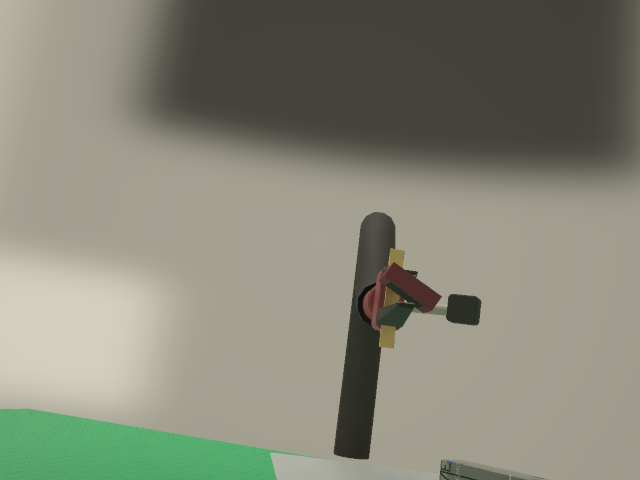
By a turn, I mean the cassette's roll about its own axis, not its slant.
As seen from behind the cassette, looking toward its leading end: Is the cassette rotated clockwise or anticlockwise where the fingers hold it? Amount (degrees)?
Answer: anticlockwise, 28.5°
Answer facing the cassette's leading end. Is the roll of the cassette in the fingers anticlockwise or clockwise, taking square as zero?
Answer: clockwise
